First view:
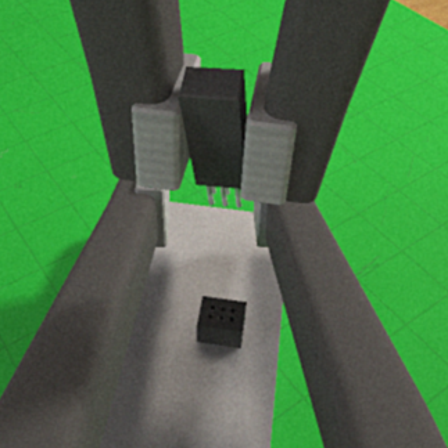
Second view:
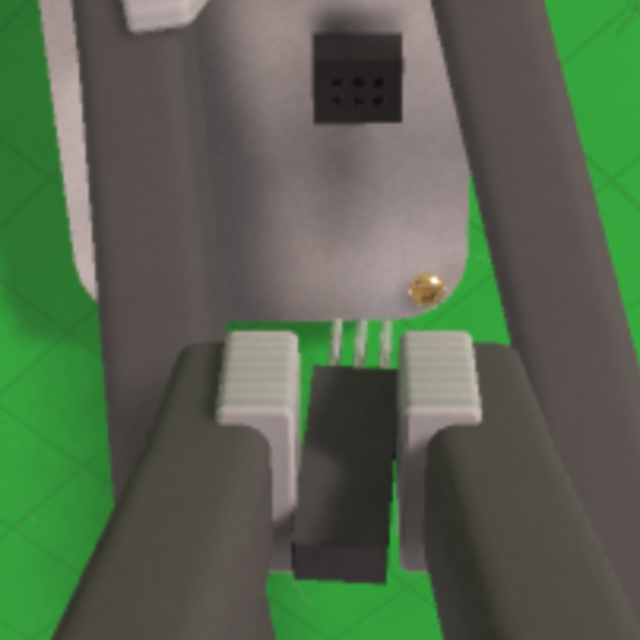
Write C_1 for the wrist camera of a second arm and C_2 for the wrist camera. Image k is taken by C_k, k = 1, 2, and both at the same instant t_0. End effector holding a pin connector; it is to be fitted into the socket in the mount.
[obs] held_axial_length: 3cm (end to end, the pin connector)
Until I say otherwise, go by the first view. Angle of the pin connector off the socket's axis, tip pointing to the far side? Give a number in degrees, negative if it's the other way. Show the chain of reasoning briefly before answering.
Tip at [226, 198]
30 mm back along its center line: [211, 83]
If it were straight, that would be at [233, 59]
The difference has a component of 20.7 px to the near side
At about 4.01 px/mm, that's 20.7 / 4.01 = 5.2 mm
Its back end leans asin(5.2 / 30) = 10° that way, so its tip points to the far side
So: 10
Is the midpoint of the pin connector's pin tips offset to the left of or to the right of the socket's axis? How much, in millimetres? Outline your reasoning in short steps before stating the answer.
Tip at [226, 198], socket at [222, 313]
Gap along the axis ≈ 45.8 mm
Pushed straight in, it lands at [219, 329]
Its miss has a component of 1.4 px left
Scale that way ≈ 4.14 px/mm
Offset = 1.4 / 4.14 = 0.3 mm
So: Left, 0.3 mm
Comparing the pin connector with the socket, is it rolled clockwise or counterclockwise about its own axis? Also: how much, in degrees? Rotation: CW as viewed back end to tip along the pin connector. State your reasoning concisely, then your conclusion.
Across its tip, its midline runs from [210, 197] to [241, 200]
Matched to the socket, that would run from [210, 197] to [241, 199]
So it's rolled about 1° clockwise
So: Clockwise, 1°
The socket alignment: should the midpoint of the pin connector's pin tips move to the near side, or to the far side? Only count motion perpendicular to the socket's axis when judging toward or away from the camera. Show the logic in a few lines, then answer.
The first view: tip at [226, 198], socket at [222, 313]
The second view: tip at [362, 331], socket at [357, 92]
Let g be the gap along the axis, d the offset away from the first view's camera, and s the offset to the right in the first view
s ≈ -0.3 mm
In the first view it looks 20.7 mm out along the axis: 0.54 g + 0.84 d = 20.7
In the second view it looks 24.3 mm out along the axis: 0.44 g - 0.89 d - 0.09 s = 24.3
Solving: g = 45.7 mm, d = -4.7 mm
So: Far side
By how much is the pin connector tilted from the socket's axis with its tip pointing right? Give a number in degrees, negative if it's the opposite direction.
5
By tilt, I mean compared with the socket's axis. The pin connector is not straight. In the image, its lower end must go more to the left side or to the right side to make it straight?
left
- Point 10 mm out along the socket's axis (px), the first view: [223, 289]
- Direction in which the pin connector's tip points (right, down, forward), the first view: [0.09, 0.56, 0.83]
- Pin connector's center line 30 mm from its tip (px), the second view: [339, 561]
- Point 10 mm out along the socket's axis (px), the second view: [358, 130]
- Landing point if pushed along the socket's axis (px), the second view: [359, 125]
